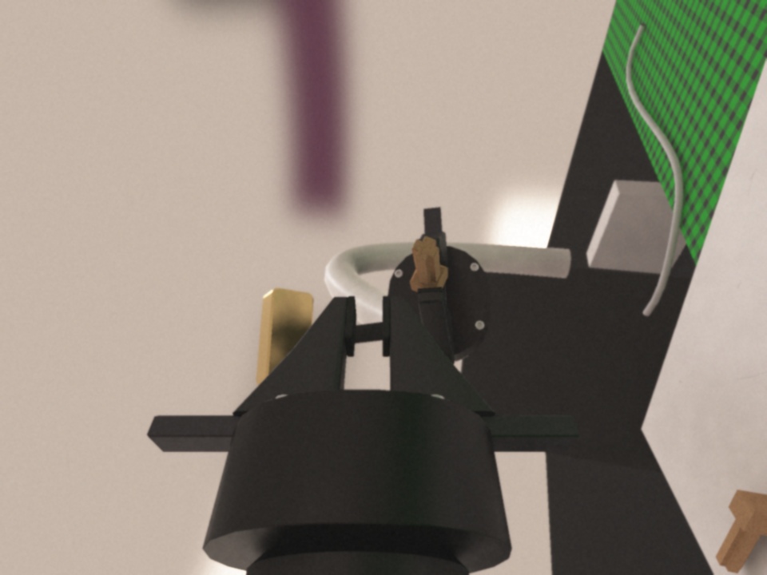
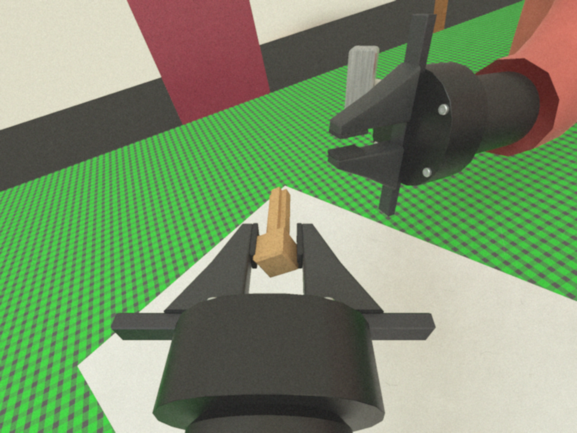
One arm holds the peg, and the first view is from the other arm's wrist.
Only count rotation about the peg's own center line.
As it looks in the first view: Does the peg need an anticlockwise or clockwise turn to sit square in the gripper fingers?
anticlockwise
